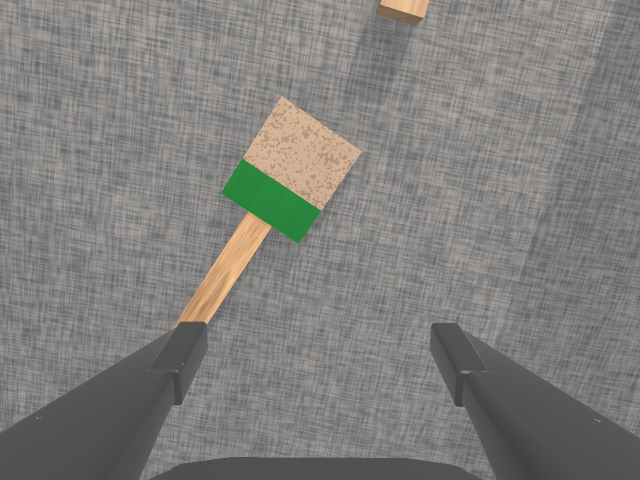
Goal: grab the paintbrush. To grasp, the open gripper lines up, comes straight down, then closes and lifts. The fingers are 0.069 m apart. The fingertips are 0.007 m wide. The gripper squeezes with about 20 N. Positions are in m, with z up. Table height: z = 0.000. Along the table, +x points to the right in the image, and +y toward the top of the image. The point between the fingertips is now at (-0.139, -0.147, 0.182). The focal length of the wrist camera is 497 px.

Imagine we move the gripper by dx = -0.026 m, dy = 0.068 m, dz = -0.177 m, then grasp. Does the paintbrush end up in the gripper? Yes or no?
No

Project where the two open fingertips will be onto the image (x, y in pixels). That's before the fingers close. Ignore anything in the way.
(221, 112) and (332, 113)
